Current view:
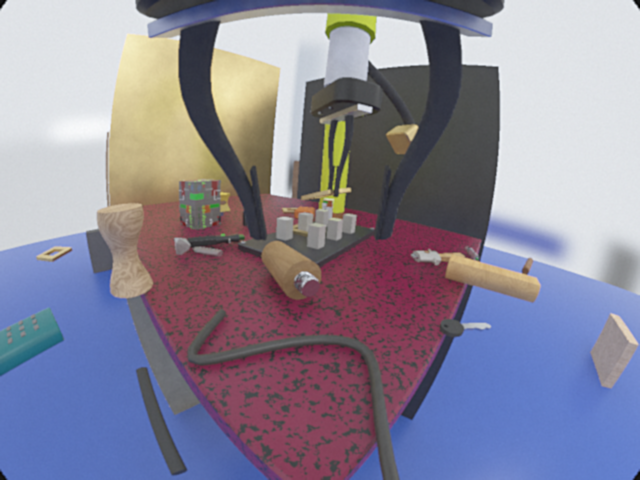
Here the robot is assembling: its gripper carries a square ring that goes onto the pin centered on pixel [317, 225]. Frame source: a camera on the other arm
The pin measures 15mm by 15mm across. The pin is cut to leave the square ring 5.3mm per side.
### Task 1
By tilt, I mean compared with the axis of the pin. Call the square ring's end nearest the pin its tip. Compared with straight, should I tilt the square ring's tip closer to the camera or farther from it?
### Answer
Farther from the camera.
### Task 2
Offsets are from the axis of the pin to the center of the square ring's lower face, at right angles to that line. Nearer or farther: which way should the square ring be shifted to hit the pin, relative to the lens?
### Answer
Nearer
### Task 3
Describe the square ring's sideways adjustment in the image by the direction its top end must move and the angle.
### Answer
Right, 15°
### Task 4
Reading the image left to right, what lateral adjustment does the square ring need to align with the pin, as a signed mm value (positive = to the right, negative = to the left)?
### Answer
-8.5 mm
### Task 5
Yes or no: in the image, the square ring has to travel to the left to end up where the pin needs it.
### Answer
Yes
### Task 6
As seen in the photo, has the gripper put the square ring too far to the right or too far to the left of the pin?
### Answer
It has put it too far to the right.
